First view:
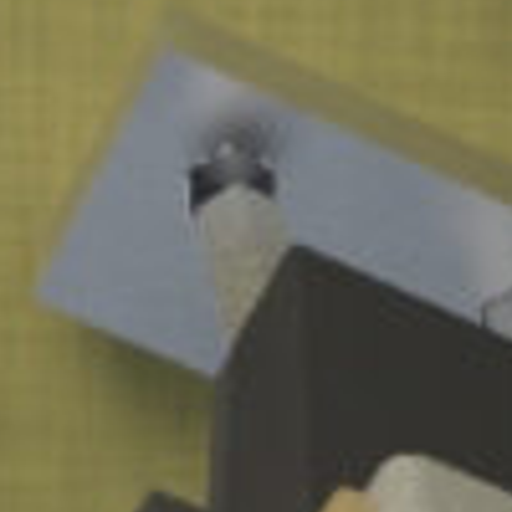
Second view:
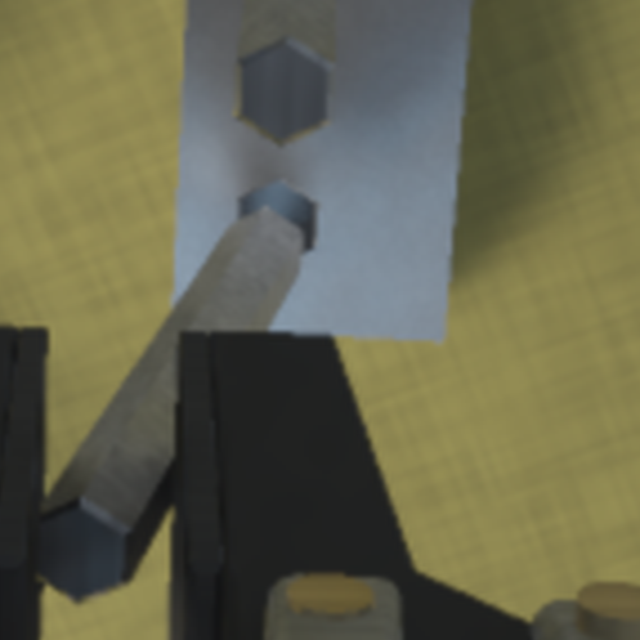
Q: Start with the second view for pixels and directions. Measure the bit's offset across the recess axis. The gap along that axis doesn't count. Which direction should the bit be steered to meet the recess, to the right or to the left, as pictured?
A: It should be steered to the right.

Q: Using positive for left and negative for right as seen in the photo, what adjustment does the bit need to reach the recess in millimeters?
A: -1 mm

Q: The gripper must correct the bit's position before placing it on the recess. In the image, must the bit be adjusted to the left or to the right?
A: To the right

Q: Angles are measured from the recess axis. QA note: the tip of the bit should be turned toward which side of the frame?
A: Left
